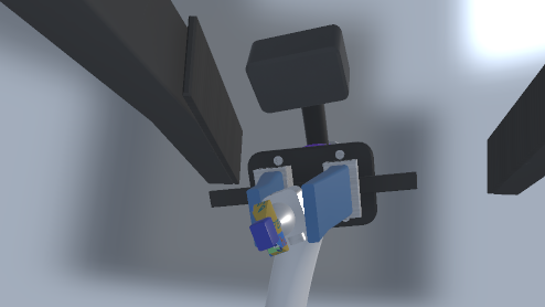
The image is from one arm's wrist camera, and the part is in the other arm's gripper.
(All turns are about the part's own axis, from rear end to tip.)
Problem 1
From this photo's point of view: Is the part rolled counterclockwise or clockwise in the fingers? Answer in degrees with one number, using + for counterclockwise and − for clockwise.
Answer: 13.9
